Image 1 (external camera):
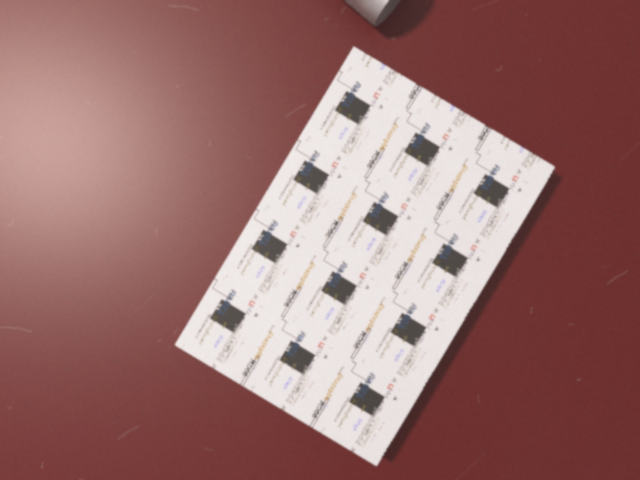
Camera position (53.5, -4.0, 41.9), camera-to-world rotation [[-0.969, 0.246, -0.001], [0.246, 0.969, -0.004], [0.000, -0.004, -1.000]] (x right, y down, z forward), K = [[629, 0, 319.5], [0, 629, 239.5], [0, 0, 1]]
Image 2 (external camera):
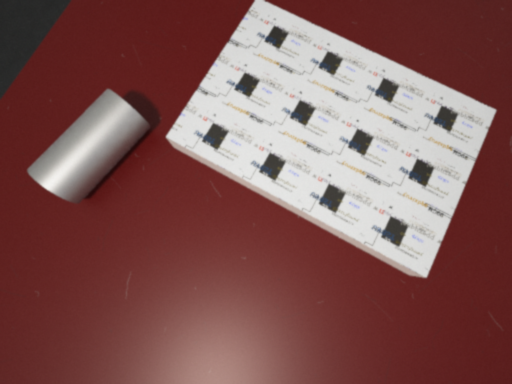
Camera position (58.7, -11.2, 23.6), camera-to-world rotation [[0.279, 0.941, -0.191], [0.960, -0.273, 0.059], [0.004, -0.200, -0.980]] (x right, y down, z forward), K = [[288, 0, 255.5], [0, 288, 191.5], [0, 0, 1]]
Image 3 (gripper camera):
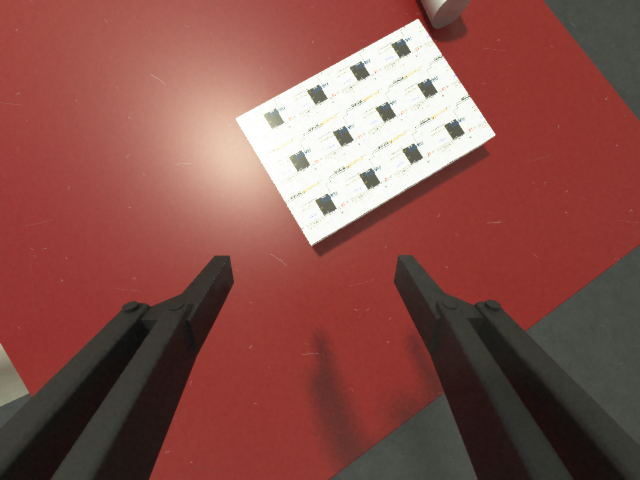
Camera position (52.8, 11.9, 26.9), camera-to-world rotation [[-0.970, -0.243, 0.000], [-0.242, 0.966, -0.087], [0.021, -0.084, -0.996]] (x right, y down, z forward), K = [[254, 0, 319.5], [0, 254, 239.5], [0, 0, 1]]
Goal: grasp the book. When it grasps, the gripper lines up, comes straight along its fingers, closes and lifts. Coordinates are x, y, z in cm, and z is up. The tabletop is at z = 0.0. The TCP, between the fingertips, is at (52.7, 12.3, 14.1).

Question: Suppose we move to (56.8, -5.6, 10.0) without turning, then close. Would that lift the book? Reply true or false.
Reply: false

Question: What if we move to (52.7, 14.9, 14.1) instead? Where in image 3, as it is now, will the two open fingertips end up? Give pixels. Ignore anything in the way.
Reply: (217, 321) and (384, 320)

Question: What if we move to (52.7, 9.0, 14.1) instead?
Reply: (249, 207) and (409, 207)

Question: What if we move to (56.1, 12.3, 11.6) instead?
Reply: (191, 254) and (328, 254)

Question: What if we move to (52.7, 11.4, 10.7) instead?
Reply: (252, 254) and (382, 254)

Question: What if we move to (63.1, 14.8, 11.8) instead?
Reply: (59, 267) and (202, 266)

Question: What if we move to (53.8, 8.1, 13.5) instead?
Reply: (236, 187) and (389, 188)

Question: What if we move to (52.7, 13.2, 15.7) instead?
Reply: (214, 292) and (402, 291)

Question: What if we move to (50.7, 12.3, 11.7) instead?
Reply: (278, 276) and (415, 276)
